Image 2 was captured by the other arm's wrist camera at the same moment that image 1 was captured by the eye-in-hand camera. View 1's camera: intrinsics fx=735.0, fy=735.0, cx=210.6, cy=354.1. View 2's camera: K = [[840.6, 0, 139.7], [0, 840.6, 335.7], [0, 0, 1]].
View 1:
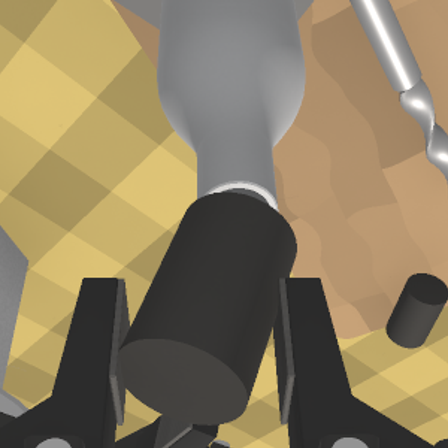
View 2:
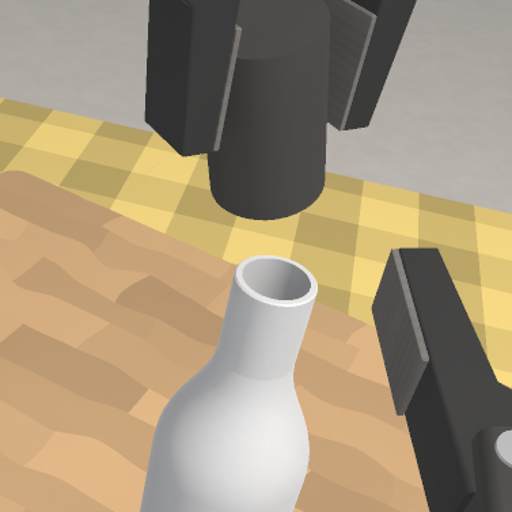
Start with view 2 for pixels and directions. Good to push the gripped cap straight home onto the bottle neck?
No. Tilt the gripped cap's tail end 12° right and 13° away from the camera, pivoting on its leading end. Shift the gripped cap 5.7 mm right and 5.4 mm toward the camera. Then slide it straight on.
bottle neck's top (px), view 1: x=237, y=214
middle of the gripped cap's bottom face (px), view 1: x=239, y=238
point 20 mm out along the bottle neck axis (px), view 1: x=241, y=294
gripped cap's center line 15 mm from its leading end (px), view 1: x=212, y=305
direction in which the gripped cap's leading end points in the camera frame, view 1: [0.29, -0.76, 0.58]
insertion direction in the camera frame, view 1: [-0.01, -0.78, 0.63]
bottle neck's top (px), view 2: x=276, y=278
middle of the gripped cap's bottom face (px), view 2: x=267, y=182
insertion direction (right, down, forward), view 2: [-0.11, 0.76, 0.65]
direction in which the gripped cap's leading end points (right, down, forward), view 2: [0.14, 0.63, 0.76]
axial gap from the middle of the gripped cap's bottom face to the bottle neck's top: 15.0 mm
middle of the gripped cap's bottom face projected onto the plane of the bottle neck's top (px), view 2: x=249, y=254
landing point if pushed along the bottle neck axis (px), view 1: x=236, y=180
